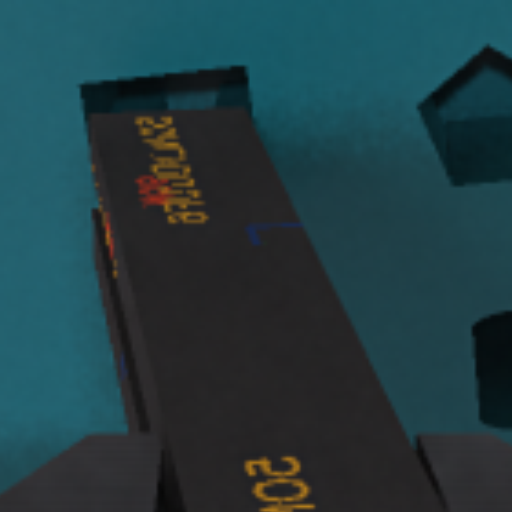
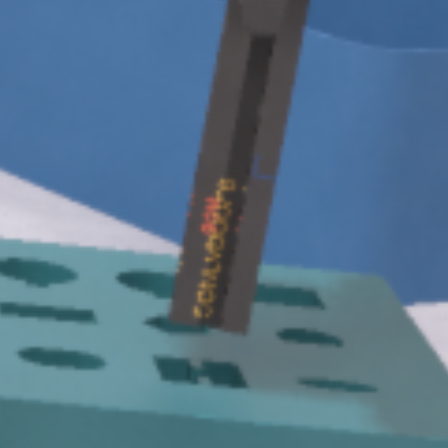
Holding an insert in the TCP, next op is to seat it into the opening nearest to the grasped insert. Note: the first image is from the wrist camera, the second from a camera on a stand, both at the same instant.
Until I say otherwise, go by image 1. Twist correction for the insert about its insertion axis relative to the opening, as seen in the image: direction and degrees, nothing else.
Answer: counterclockwise 7°
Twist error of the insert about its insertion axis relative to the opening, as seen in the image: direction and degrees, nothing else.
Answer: clockwise 7°
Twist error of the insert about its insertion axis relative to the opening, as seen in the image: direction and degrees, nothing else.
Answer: clockwise 7°
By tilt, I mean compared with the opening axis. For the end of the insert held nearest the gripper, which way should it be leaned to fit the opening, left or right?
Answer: left
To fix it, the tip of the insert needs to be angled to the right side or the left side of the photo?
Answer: It needs to be angled to the right side.
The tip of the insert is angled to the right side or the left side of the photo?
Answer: It is angled to the left side.
